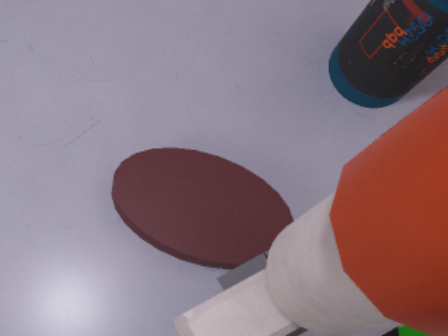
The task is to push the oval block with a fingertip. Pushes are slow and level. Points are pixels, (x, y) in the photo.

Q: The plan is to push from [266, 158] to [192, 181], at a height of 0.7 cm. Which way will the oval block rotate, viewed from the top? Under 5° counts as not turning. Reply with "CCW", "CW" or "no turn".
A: CCW
